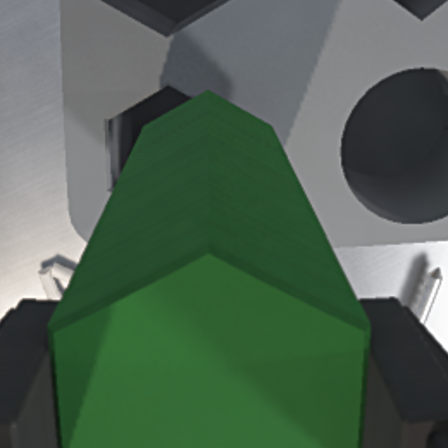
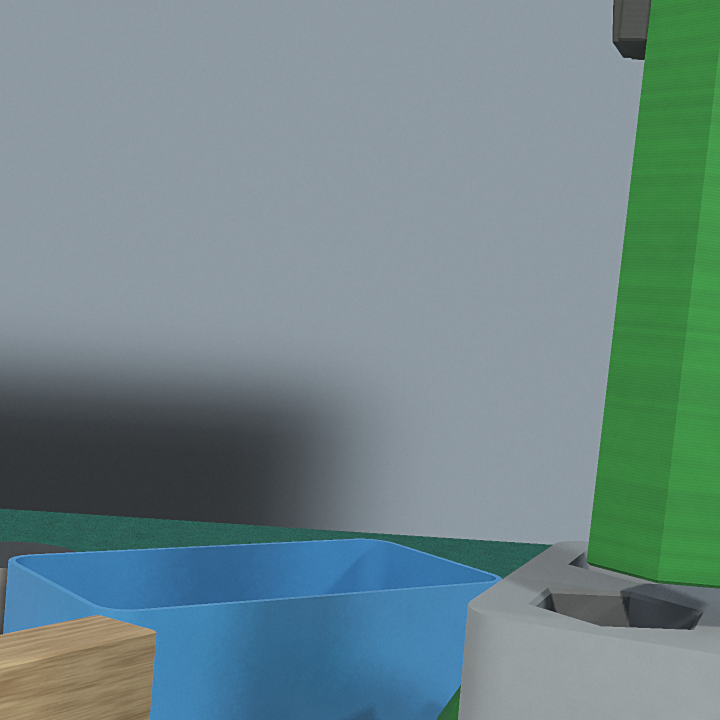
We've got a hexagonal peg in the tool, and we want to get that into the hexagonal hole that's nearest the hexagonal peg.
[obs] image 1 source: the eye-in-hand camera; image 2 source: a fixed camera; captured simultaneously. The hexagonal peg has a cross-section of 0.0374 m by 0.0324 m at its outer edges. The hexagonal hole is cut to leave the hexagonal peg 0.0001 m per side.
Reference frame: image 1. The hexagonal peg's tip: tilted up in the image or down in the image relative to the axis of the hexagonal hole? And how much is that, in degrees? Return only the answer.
Down, 2°
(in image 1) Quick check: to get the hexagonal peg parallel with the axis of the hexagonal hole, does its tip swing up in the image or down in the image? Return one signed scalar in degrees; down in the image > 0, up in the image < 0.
-2
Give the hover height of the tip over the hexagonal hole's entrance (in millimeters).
9.1 mm
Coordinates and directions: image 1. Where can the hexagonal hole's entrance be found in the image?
(169, 154)
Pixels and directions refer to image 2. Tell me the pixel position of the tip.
(669, 572)
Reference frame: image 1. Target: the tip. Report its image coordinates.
(208, 161)
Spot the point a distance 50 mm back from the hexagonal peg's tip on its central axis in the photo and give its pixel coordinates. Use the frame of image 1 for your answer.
(208, 215)
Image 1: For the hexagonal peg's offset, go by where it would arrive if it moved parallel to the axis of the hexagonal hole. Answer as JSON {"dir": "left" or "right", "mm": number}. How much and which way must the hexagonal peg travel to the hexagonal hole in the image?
{"dir": "left", "mm": 10.3}
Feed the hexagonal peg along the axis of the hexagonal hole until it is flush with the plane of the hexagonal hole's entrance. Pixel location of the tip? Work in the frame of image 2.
(665, 614)
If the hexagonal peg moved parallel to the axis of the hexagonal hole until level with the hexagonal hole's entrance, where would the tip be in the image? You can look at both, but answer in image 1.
(208, 153)
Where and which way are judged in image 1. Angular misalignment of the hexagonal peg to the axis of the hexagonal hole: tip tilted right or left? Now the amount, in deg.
Left, 1°
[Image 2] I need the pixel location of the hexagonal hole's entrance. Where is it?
(616, 607)
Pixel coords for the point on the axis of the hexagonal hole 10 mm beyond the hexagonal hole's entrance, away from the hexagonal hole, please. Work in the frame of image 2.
(621, 561)
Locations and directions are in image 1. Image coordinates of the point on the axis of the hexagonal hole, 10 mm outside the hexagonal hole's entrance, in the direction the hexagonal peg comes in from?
(167, 164)
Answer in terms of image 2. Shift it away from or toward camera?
Away
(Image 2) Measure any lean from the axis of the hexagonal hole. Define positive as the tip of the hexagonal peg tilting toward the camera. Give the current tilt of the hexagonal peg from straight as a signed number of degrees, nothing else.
2
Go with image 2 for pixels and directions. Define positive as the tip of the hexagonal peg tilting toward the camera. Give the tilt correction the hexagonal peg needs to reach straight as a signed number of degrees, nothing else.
-2
